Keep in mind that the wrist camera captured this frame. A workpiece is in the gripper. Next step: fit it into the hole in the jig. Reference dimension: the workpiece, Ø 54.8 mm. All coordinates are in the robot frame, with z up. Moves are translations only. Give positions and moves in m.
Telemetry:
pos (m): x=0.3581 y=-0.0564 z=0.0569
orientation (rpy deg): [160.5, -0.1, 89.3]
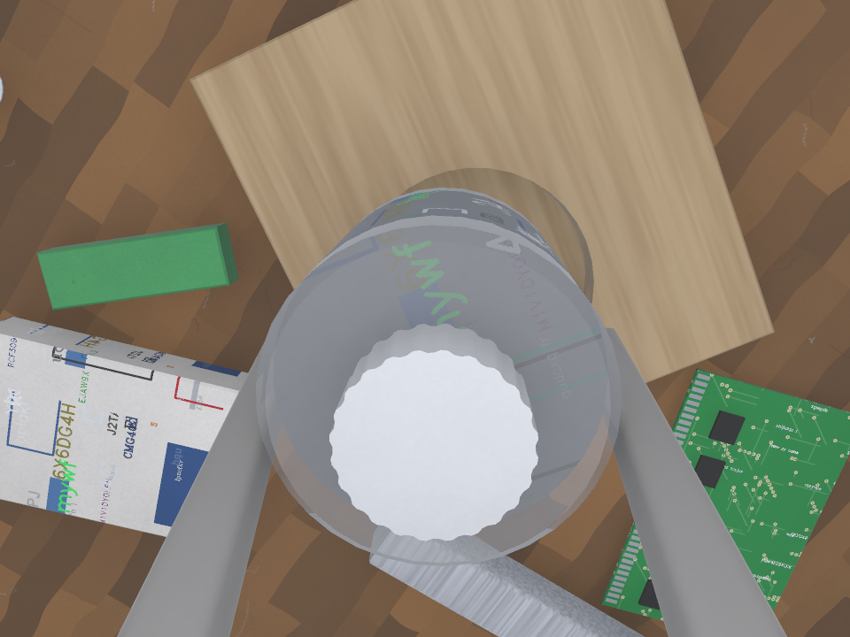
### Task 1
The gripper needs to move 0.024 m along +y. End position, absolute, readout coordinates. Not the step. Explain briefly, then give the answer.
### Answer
Now at x=0.3581 y=-0.0564 z=0.0569
Move by x=0.0000 y=0.0240 z=0.0000
x: 0.3581 + 0.0000 = 0.3581
y: -0.0564 + 0.0240 = -0.0324
z: 0.0569 + 0.0000 = 0.0569
So: x=0.3581 y=-0.0324 z=0.0569

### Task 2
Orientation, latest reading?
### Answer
[160.5, -0.1, 89.3]
